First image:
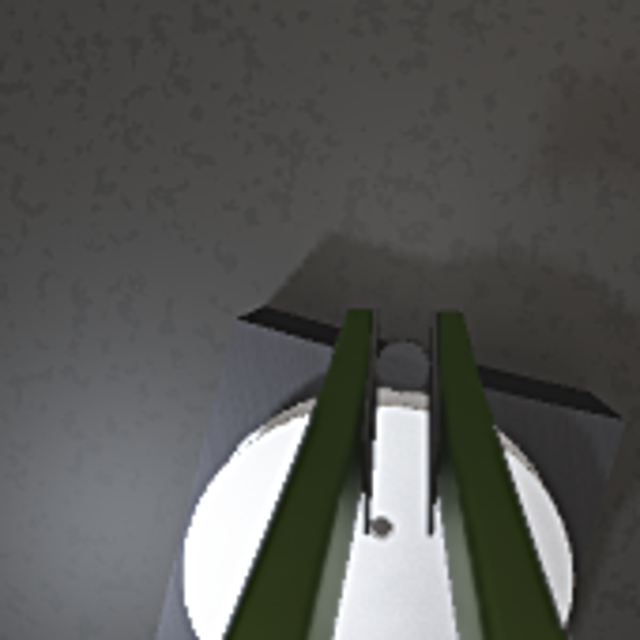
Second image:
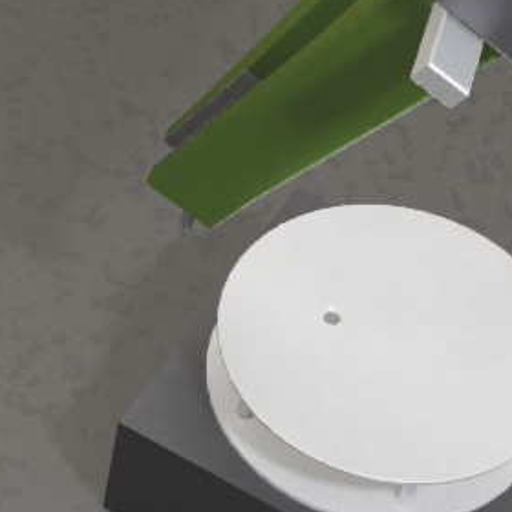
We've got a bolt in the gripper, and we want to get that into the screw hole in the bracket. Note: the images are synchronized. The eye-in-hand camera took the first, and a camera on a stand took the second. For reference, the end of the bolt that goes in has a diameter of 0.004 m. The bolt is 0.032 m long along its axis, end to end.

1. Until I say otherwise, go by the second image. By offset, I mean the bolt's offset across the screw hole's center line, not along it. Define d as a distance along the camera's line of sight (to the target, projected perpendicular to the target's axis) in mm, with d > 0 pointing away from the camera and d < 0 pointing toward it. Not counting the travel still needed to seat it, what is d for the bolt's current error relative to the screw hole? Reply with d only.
8.5

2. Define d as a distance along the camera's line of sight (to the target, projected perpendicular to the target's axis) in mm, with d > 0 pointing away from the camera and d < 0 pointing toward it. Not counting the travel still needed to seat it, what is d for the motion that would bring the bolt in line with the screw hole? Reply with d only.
-8.5

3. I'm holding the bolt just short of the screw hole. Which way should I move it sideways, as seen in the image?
Right.
